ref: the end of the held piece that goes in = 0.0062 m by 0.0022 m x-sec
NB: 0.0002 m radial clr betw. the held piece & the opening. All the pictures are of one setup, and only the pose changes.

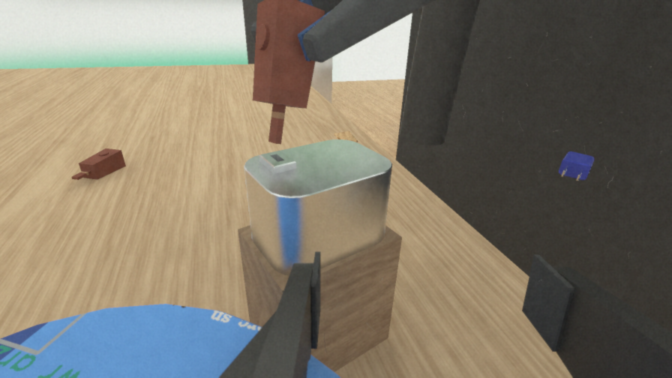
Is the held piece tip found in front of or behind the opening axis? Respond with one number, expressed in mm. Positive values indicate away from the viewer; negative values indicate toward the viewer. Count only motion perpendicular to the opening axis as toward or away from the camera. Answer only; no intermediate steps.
1.5
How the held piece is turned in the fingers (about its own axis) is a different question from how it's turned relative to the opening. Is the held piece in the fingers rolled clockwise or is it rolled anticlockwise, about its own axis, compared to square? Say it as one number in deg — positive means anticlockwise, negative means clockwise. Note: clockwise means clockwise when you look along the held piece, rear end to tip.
-16
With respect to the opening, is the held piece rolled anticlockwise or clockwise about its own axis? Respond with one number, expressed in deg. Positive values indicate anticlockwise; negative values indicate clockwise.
-1
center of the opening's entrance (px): (277, 157)
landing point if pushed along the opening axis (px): (275, 156)
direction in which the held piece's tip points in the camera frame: [-0.15, 0.98, 0.16]

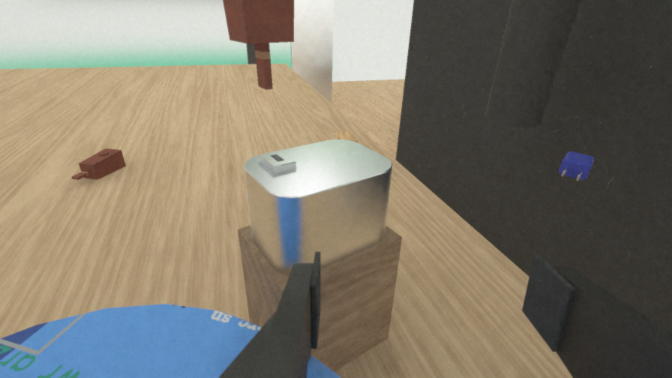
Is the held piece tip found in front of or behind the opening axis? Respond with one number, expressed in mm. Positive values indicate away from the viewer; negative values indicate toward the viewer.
-4.9
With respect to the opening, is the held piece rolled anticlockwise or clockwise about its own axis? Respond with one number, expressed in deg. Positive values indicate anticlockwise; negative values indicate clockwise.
0
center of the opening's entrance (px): (277, 157)
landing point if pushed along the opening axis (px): (270, 163)
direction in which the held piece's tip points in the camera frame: [-0.01, 0.89, 0.45]

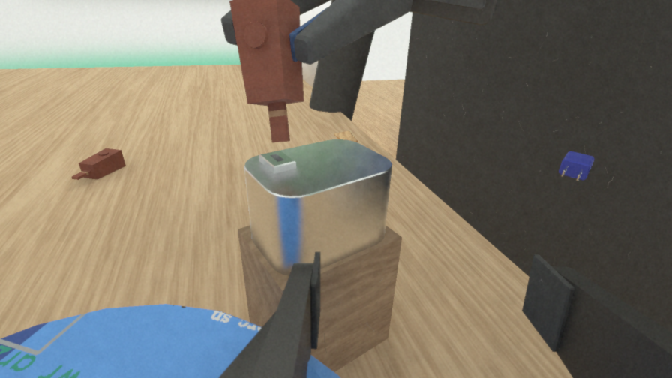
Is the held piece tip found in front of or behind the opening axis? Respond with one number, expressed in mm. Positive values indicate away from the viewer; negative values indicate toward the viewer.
-1.0
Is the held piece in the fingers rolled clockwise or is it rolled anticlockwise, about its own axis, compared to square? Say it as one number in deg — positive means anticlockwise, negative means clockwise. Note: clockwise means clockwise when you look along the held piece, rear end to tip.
3
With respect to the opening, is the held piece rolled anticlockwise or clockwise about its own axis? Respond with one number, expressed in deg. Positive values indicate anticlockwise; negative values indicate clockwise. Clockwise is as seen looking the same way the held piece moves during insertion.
37
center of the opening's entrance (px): (277, 157)
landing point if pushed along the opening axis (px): (282, 158)
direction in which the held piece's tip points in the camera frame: [0.09, 0.99, 0.13]

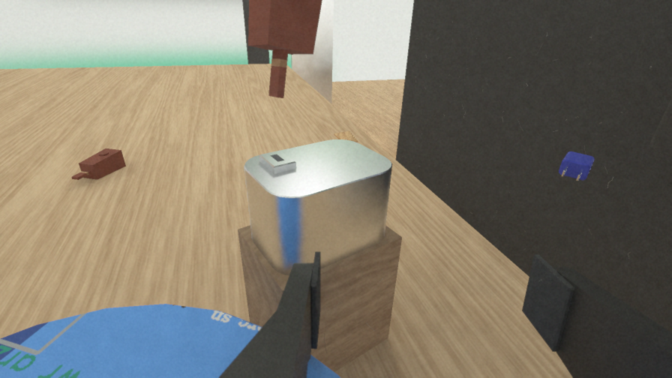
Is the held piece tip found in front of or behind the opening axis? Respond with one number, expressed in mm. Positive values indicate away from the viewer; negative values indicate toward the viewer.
-10.2
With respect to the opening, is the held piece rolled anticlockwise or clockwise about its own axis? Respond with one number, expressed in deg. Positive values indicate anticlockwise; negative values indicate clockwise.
-1
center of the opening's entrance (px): (277, 157)
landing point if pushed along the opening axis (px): (280, 169)
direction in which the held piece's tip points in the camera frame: [-0.14, 0.96, 0.25]
